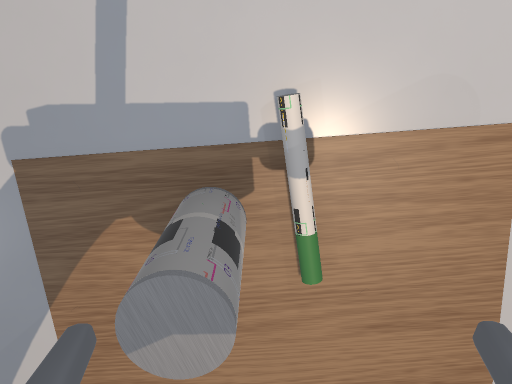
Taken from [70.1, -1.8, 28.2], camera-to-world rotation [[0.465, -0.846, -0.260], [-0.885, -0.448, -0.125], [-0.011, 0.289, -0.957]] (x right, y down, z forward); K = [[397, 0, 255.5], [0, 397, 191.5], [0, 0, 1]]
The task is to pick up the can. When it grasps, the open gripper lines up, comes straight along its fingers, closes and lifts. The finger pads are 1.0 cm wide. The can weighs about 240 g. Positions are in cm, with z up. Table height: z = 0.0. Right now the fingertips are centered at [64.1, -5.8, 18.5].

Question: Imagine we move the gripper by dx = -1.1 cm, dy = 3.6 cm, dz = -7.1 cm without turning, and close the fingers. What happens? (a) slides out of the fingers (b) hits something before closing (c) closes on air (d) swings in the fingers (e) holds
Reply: c

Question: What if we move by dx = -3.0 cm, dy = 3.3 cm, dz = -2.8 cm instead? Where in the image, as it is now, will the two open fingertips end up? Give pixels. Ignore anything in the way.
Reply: [9, 311] and [309, 309]

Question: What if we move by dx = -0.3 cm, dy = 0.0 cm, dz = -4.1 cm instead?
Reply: [134, 272] and [414, 270]

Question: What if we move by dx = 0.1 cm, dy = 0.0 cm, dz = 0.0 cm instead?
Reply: [95, 330] and [477, 327]

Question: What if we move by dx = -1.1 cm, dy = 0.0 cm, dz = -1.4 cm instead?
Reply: [99, 331] and [431, 329]

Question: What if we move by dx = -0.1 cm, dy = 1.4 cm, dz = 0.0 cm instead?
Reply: [46, 316] and [431, 313]

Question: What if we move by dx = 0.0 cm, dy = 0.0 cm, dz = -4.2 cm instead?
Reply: [137, 265] and [418, 262]

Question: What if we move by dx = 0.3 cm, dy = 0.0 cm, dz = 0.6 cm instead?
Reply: [90, 339] and [495, 337]
